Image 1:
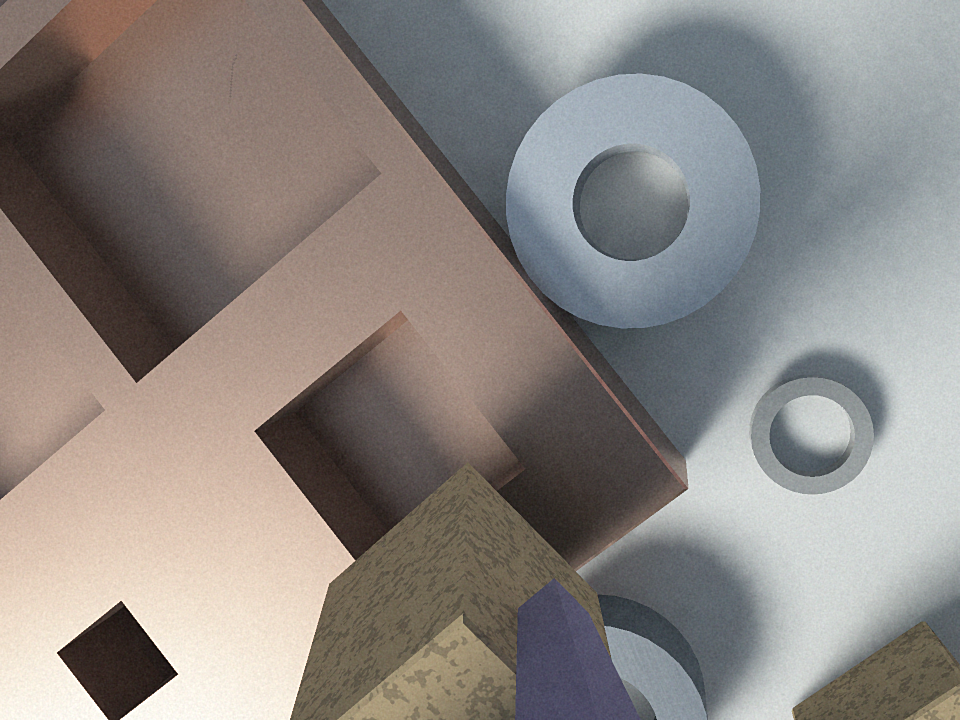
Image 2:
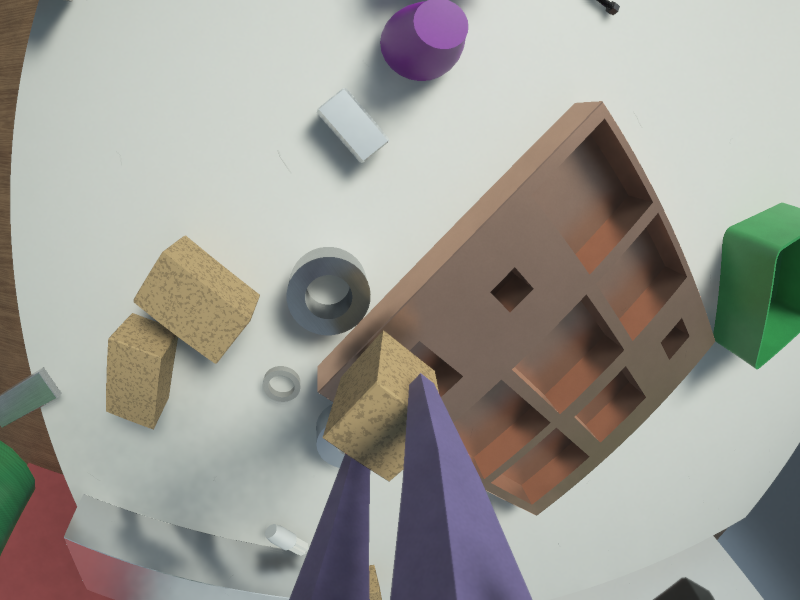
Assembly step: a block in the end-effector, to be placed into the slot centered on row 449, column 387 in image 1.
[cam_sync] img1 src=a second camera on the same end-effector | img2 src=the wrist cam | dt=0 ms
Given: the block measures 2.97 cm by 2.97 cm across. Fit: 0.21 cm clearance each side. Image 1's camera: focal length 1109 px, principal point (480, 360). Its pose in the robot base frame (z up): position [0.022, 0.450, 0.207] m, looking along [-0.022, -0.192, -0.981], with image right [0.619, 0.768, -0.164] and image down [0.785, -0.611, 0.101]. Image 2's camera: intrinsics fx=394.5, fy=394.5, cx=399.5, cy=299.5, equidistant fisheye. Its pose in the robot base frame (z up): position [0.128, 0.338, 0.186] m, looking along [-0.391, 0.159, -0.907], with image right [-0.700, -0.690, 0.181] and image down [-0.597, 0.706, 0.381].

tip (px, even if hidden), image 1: (463, 586)
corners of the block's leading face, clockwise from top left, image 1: (335, 582), (467, 466), (590, 590), (459, 699)
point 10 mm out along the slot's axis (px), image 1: (371, 460)
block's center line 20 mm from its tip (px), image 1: (461, 651)
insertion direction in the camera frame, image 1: [0.16, -0.10, 0.98]
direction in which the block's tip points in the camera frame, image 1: [0.00, -0.26, 0.97]
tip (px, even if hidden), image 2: (387, 373)
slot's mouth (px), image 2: (418, 382)
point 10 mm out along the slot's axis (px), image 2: (423, 393)
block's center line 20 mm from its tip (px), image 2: (386, 395)
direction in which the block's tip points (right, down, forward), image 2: [0.00, -0.26, 0.97]
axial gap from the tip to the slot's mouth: 14.6 mm
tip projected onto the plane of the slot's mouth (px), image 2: (382, 357)
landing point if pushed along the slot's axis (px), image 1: (478, 560)
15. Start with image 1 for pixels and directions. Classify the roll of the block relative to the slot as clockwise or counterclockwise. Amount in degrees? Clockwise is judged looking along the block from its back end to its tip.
3° counterclockwise
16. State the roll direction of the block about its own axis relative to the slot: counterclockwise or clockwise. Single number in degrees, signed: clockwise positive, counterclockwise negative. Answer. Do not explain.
-3
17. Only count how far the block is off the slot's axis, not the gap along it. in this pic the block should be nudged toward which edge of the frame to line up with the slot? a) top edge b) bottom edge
a
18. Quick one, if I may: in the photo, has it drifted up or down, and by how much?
Down, 18.7 mm
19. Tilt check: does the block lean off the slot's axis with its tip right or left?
left
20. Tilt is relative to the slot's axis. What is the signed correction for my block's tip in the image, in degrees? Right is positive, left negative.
9°
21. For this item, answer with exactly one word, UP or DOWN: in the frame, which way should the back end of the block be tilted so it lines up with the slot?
UP
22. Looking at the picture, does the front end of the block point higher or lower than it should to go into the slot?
higher
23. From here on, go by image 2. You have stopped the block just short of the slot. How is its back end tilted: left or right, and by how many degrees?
Left, 8°
